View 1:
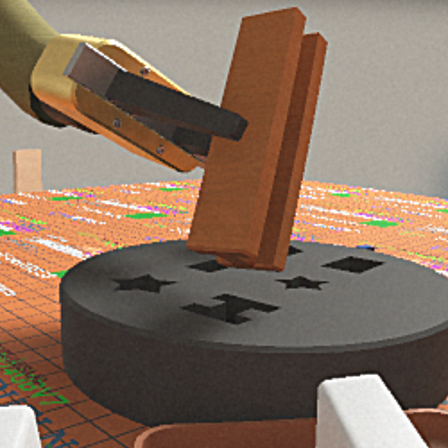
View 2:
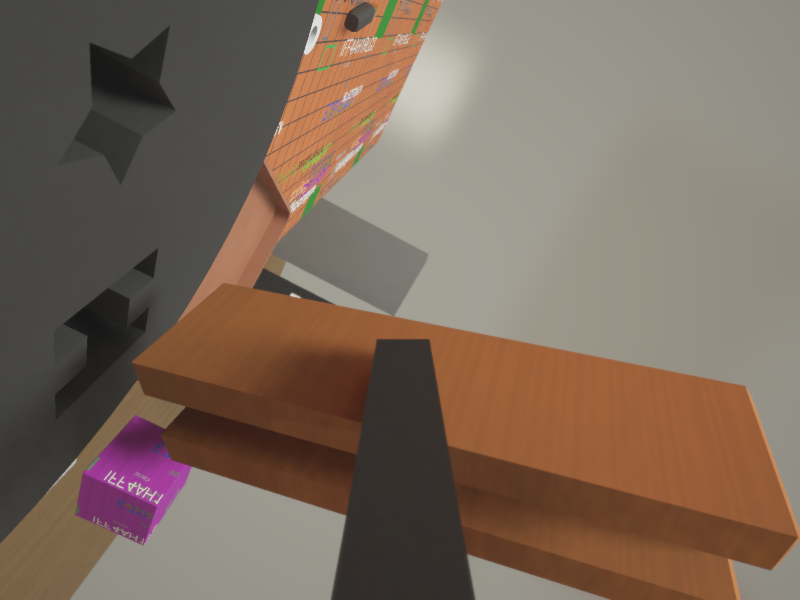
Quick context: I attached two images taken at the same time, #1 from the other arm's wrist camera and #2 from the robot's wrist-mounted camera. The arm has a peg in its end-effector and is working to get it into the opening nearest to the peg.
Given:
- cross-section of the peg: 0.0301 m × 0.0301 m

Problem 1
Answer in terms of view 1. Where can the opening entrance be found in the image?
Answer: (230, 308)
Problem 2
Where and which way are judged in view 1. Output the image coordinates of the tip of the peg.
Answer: (234, 260)
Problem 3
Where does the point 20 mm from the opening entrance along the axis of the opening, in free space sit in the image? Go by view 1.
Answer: (232, 262)
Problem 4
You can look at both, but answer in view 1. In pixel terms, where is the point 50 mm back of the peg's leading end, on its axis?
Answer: (259, 150)
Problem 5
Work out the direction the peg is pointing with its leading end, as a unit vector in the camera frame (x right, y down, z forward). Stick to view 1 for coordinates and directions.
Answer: [-0.23, 0.95, -0.19]
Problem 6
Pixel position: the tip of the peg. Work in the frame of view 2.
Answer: (194, 367)
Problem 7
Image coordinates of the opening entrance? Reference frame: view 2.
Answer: (108, 331)
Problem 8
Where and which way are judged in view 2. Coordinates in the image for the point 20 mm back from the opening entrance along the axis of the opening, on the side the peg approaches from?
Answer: (188, 370)
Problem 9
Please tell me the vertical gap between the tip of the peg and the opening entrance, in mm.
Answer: 21 mm
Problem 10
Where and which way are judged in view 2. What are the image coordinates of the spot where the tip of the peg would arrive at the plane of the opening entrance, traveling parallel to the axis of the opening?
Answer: (112, 328)
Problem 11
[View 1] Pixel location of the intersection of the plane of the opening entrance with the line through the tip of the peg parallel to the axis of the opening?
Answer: (233, 308)
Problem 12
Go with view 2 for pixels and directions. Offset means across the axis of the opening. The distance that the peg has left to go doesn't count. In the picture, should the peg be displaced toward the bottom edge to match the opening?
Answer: Yes
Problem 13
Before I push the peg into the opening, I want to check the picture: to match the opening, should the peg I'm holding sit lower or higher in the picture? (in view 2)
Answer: lower
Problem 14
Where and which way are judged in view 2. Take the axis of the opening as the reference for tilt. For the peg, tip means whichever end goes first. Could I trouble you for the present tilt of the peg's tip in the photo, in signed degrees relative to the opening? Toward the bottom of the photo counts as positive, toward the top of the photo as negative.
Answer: +9°
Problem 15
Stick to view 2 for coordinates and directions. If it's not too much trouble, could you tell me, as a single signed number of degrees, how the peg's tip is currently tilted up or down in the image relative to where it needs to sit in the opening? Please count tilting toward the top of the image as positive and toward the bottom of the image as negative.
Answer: -9°
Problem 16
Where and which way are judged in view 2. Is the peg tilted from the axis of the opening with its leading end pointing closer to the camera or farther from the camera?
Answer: Farther
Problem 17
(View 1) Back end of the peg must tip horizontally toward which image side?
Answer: Left
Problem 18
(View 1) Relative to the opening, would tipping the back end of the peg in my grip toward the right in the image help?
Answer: No
